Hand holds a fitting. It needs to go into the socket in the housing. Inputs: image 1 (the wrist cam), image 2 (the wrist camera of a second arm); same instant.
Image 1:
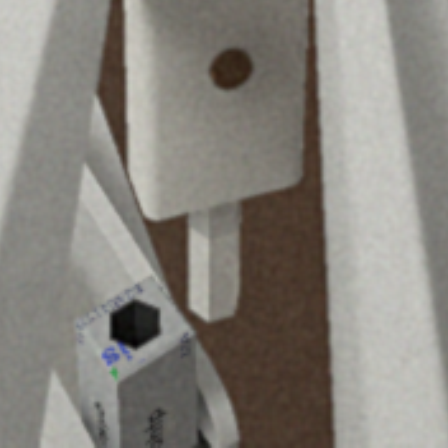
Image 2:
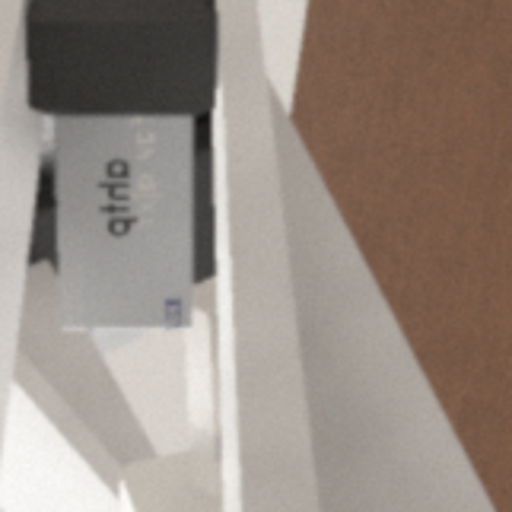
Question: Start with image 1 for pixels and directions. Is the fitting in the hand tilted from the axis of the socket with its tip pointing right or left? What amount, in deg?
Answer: Left, 1°
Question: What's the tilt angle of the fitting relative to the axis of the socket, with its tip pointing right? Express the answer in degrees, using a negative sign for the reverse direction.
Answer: -1
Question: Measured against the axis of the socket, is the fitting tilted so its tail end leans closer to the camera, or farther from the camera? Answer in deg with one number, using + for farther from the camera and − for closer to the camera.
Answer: 3
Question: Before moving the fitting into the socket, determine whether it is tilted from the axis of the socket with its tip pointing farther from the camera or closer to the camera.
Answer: Closer
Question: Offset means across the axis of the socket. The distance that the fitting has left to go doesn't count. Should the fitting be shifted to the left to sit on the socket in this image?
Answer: Yes
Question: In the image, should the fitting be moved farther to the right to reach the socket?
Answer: No
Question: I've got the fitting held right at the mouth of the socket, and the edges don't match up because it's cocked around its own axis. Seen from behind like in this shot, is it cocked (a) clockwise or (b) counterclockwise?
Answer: a
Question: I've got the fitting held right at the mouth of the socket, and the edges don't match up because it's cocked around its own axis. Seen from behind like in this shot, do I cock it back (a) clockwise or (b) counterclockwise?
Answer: b
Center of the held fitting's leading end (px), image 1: (214, 301)
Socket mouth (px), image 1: (135, 323)
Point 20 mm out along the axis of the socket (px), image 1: (128, 171)
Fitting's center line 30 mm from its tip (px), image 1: (216, 46)
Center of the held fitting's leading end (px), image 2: (216, 296)
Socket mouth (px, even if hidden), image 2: (128, 297)
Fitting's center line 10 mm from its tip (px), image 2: (220, 411)
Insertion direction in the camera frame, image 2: [0.00, -0.95, -0.32]
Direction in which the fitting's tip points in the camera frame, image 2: [-0.04, -0.96, -0.28]
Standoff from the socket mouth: 3.1 mm
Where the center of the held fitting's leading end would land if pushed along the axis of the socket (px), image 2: (216, 260)
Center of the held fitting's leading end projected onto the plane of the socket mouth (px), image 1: (214, 324)
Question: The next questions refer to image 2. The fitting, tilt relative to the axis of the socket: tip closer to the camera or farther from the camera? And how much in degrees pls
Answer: Farther, 3°
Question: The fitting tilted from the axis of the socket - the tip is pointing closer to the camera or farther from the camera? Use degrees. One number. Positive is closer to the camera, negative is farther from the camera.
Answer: -3
